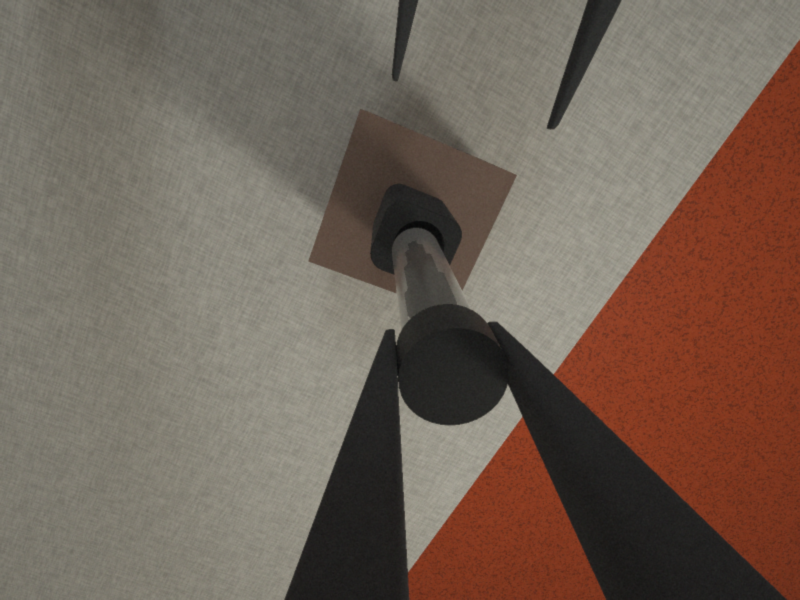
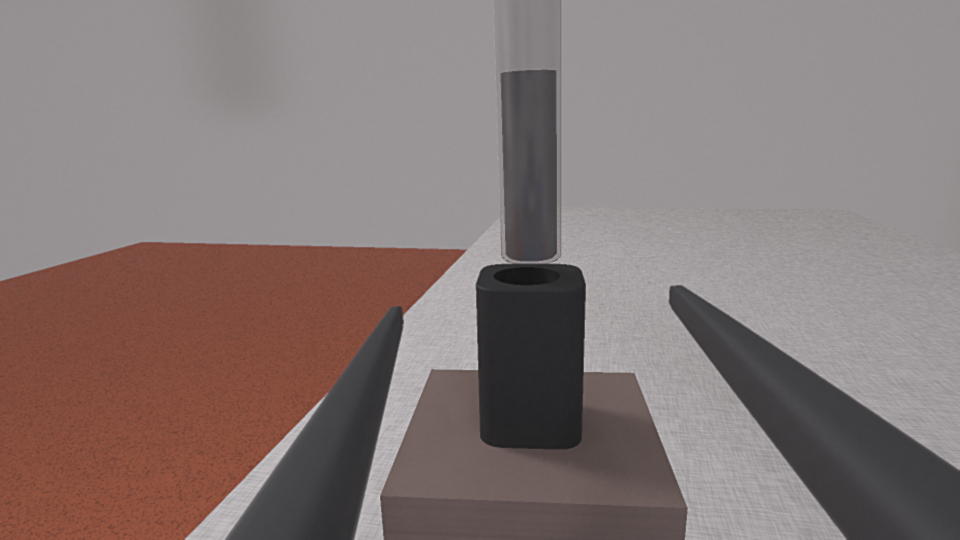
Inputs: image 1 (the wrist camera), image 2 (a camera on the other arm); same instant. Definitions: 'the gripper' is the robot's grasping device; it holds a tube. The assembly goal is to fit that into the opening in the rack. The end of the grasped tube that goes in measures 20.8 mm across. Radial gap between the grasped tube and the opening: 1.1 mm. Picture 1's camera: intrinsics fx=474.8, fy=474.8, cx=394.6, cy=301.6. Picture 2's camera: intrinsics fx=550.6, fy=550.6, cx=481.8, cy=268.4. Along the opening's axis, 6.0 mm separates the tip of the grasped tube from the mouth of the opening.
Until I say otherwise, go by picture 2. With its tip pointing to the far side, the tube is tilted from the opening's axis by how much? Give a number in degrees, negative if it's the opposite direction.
1
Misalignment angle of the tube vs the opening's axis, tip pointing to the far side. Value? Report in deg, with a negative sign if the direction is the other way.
1
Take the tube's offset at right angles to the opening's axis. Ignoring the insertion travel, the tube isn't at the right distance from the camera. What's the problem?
It's too far from the camera.
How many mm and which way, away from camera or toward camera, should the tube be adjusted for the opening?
1 mm toward the camera.
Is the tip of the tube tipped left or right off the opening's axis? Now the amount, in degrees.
1° right
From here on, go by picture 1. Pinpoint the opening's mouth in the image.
(418, 246)
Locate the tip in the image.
(415, 250)
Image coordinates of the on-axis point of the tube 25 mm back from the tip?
(420, 267)
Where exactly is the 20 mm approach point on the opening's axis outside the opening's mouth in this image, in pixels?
(422, 258)
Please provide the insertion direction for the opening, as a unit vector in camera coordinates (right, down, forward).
[-0.02, -0.36, 0.93]
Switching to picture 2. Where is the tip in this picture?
(531, 257)
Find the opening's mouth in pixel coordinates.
(526, 275)
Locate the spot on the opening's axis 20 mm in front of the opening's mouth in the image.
(526, 218)
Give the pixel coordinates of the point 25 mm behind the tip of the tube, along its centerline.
(530, 185)
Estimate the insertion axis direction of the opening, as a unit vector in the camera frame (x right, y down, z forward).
[0.02, 0.96, 0.26]
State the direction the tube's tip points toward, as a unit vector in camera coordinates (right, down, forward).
[0.04, 0.96, 0.27]
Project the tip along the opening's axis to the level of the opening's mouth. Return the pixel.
(531, 274)
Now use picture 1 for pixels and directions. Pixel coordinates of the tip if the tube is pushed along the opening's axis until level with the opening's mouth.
(414, 247)
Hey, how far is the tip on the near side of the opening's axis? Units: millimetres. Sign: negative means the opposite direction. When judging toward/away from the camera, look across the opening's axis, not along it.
0
